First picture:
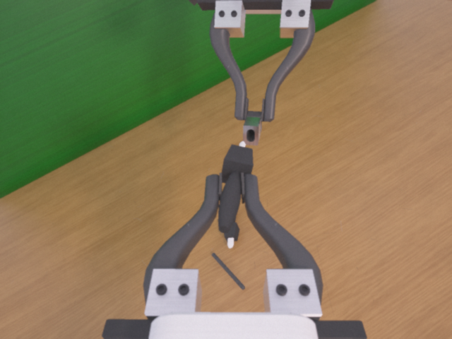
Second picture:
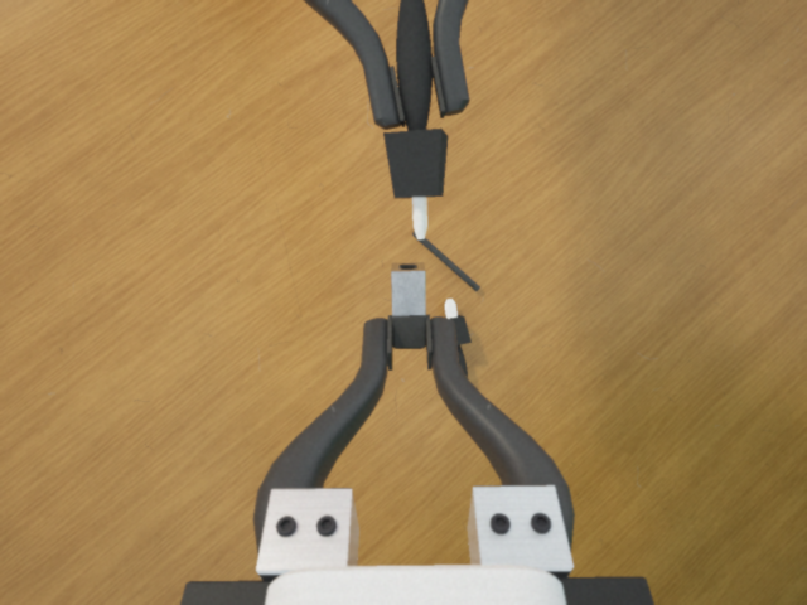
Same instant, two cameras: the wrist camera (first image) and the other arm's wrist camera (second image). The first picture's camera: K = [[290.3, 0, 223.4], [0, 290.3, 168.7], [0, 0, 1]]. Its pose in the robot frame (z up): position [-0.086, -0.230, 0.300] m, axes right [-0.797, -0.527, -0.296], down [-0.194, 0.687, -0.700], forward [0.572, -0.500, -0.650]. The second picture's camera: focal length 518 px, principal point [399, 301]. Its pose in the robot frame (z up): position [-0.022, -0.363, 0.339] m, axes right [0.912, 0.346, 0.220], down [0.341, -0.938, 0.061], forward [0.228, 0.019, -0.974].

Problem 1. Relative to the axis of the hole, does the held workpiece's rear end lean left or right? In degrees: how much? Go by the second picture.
1 deg left
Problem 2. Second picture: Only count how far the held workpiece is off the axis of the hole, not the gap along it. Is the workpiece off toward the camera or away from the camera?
away from the camera
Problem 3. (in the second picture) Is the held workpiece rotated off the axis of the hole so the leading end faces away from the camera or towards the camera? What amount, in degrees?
4 deg towards
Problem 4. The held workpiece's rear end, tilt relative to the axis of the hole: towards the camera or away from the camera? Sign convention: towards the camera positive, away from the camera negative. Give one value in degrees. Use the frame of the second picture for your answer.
-4
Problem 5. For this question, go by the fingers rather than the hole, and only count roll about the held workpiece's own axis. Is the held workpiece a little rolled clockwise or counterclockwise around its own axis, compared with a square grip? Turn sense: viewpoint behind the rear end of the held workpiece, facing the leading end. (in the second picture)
clockwise
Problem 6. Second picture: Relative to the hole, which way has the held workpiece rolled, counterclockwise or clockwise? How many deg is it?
10 deg clockwise
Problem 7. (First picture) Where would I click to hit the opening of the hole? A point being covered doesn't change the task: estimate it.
[250, 135]
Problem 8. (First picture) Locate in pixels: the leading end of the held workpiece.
[242, 143]
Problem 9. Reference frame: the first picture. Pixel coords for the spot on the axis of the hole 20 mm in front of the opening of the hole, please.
[246, 151]
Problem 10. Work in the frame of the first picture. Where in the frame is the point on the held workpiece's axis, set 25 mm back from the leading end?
[237, 168]
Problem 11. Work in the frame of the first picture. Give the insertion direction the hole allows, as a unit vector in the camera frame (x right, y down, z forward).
[0.20, -0.57, 0.80]
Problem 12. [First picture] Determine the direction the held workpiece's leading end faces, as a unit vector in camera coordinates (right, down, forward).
[0.17, -0.63, 0.76]
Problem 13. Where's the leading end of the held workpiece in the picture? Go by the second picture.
[421, 238]
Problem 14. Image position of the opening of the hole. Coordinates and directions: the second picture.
[408, 266]
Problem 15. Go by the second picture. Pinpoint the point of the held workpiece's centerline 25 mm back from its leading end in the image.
[417, 152]
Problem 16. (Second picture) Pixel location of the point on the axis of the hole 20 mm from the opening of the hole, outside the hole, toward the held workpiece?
[406, 199]
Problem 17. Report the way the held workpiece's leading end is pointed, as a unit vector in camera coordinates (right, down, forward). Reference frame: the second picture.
[0.05, 0.98, 0.18]
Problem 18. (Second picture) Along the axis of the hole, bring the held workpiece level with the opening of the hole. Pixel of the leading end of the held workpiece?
[421, 265]
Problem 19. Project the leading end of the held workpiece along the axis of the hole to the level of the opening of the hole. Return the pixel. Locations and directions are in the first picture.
[244, 137]
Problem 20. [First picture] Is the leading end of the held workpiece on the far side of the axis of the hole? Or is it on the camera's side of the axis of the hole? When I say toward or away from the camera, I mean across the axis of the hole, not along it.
far side
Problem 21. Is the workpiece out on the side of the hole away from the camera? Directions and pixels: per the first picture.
Yes
